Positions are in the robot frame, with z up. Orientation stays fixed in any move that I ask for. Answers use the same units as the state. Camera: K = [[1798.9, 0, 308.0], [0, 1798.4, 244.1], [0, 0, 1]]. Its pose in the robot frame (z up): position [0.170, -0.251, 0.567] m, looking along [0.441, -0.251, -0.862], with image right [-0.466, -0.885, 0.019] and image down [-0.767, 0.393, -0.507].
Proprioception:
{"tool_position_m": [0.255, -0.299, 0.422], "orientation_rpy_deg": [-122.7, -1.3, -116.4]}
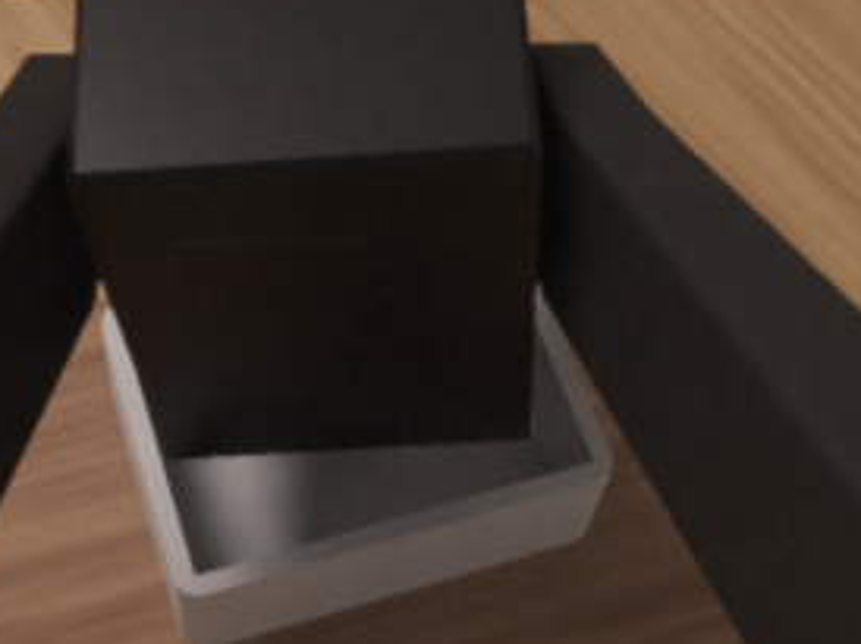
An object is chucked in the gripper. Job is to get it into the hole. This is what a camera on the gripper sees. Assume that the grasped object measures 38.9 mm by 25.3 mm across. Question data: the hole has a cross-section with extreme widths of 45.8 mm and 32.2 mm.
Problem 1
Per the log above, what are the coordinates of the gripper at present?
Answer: [0.255, -0.299, 0.422]
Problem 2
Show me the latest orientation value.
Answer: [-122.7, -1.3, -116.4]
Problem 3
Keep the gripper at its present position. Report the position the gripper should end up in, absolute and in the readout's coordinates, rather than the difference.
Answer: [0.255, -0.299, 0.422]
